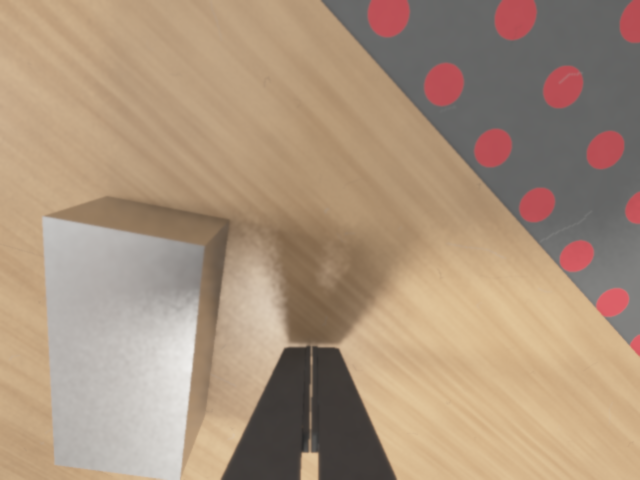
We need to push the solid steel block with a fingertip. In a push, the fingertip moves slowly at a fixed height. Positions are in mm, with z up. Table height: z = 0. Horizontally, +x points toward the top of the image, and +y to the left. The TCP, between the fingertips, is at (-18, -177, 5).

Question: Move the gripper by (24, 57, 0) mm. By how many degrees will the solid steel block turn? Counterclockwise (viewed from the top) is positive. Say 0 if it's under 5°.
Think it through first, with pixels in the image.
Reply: The push goes from (311, 353) to (116, 285).
In the image, it goes mostly left.
The center of mass is at (143, 340). Projected to the push's height, it's at (154, 326).
The push's line passes above the center of mass.
Pushing left, above the center of mass, turns it counterclockwise.
Answer: 43

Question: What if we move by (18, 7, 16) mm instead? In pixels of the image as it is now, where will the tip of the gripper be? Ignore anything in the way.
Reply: (281, 334)
